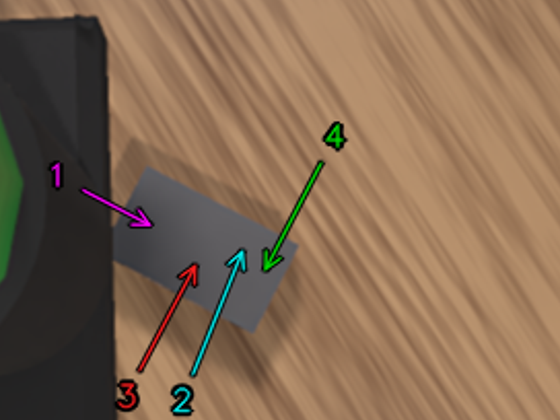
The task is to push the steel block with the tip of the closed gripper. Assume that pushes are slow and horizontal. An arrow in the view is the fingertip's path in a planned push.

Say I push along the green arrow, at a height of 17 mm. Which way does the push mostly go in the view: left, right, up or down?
down

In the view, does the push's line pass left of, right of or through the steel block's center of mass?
Right of it

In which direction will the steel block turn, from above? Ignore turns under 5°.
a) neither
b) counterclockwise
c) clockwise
c
